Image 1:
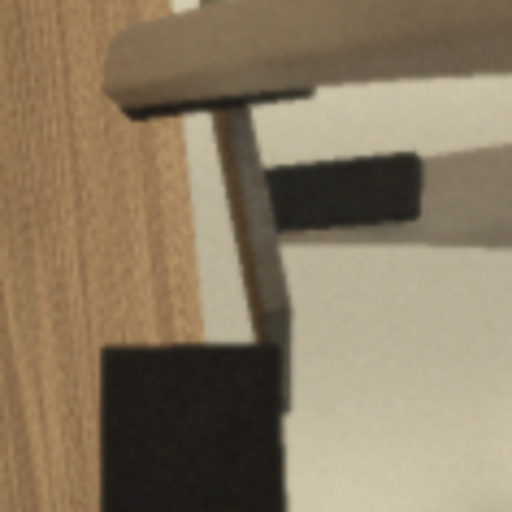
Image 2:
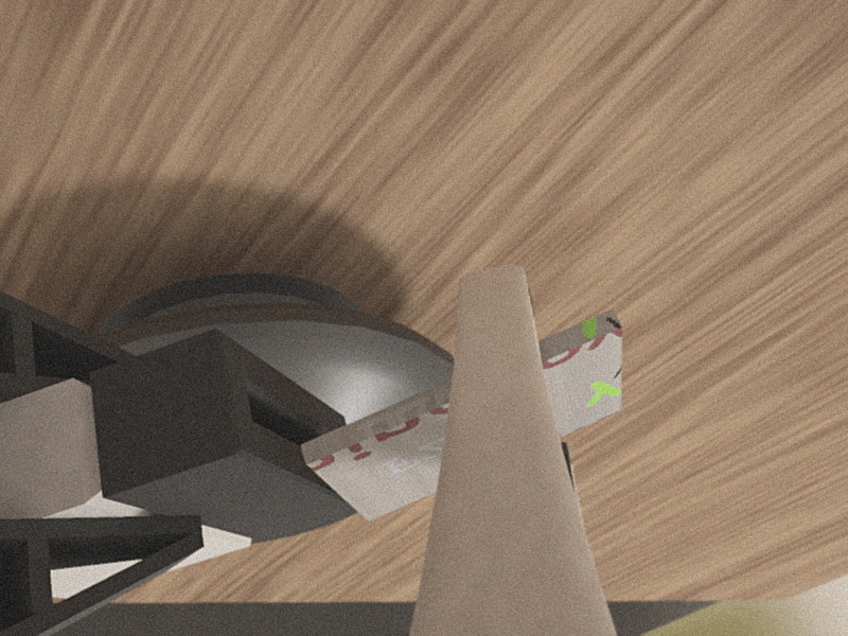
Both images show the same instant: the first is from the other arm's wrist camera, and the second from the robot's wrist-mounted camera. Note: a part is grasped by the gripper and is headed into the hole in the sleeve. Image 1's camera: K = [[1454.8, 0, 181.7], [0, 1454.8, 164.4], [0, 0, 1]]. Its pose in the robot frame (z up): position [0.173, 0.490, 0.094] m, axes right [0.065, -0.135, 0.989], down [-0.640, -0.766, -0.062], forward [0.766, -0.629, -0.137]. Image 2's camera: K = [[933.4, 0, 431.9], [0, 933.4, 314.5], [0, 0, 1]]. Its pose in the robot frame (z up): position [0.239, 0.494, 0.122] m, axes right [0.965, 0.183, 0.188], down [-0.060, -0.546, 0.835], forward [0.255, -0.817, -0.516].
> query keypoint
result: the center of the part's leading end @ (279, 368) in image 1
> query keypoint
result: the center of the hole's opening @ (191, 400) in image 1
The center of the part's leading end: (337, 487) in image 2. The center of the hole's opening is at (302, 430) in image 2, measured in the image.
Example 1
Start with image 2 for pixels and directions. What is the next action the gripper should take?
Swing the part's rear end 5.7° toward the bottom of the picture and 8.4° toward the viewer, pivoting on its leading end. Turn it 2.8° anticlockwise, as seen from its rear end. Shift the part 6.9 mm toward the top of the picture and 2.1 mm away from the viewer. Then push it straight in.

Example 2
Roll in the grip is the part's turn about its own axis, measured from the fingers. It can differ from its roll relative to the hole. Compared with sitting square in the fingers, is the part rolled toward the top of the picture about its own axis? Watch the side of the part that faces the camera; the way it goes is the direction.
no
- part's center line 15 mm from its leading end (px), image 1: (247, 205)
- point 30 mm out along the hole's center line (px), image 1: (184, 65)
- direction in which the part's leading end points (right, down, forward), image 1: [0.16, 0.86, -0.48]
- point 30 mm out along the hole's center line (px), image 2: (568, 342)
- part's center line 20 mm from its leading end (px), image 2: (512, 410)
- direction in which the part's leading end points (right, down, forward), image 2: [-0.92, 0.40, -0.01]
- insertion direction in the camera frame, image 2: [-0.94, 0.32, 0.15]
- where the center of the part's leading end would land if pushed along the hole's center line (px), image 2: (314, 494)
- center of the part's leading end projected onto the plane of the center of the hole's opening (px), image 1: (281, 398)
